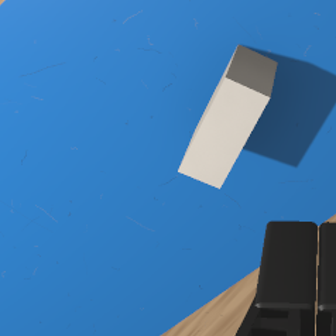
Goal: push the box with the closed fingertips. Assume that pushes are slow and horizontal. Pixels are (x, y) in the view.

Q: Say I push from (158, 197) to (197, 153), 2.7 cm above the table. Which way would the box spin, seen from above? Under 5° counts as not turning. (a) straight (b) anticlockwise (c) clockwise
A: a
